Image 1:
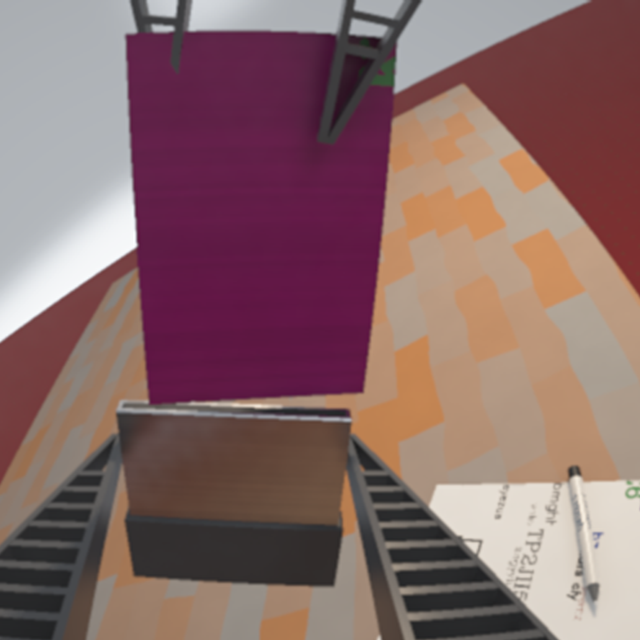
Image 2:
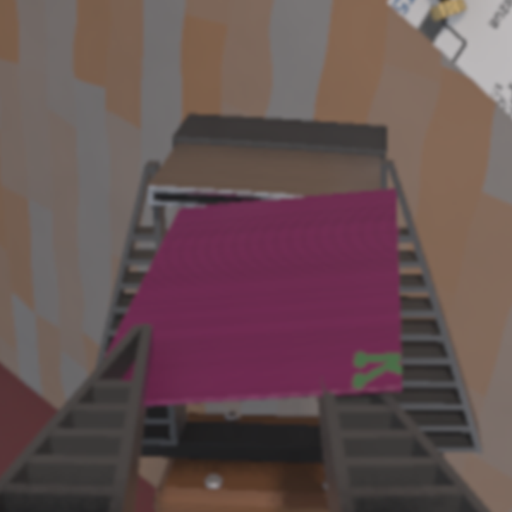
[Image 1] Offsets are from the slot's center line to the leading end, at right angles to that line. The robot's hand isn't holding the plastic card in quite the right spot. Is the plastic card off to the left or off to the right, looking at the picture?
It's off to the right.
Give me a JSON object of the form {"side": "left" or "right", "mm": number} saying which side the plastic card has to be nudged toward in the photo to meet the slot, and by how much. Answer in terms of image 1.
{"side": "left", "mm": 6}
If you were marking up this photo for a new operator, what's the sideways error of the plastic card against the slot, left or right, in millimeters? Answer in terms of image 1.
Right, 6 mm
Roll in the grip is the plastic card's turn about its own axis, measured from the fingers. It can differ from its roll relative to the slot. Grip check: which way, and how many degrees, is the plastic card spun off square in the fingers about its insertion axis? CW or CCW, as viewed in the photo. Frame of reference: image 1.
CCW 10°
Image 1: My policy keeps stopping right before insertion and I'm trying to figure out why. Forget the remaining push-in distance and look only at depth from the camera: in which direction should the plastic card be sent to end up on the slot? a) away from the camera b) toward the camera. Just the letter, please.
b
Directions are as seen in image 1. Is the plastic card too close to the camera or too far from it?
Too far
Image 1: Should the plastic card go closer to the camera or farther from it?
Closer
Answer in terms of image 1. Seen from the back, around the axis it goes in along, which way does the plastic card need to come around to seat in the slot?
Clockwise
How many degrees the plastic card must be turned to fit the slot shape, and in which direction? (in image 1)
10° clockwise
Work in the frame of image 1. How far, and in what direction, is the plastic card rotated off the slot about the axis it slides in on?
10 degrees counterclockwise
